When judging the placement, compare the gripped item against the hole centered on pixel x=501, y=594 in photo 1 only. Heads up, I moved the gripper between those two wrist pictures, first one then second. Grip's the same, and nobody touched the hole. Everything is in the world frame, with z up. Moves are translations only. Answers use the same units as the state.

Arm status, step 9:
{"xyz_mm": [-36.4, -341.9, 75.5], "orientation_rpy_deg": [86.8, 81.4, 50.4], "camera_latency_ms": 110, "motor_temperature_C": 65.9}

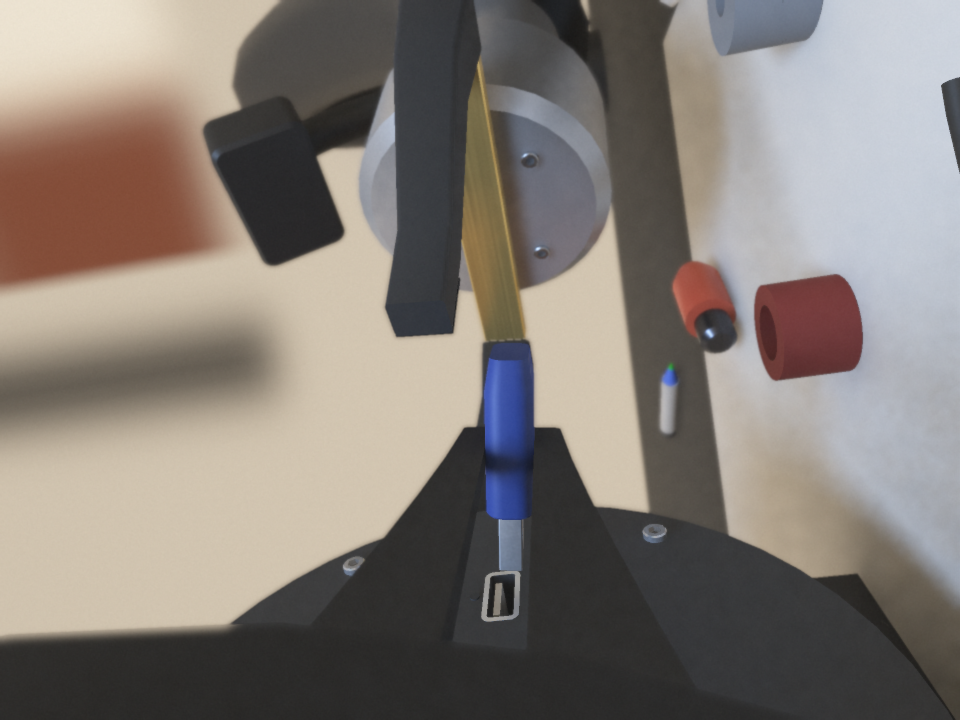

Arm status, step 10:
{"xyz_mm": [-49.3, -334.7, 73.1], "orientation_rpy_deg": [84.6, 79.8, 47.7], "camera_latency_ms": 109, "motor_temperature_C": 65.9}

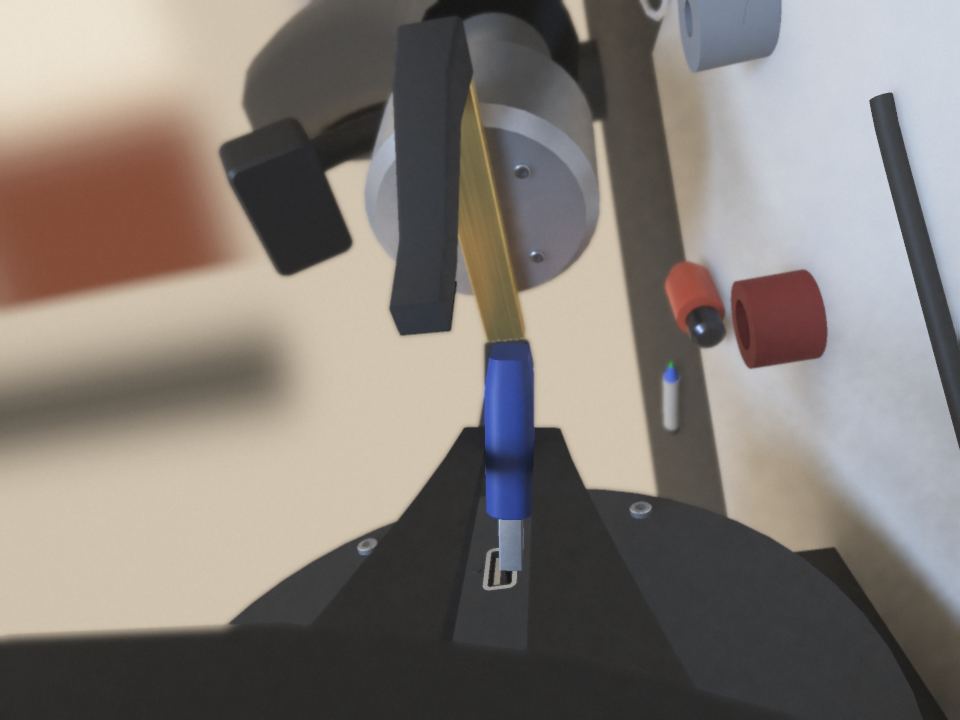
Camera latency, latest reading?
109 ms

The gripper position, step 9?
[-36.4, -341.9, 75.5]

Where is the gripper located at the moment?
[-49.3, -334.7, 73.1]
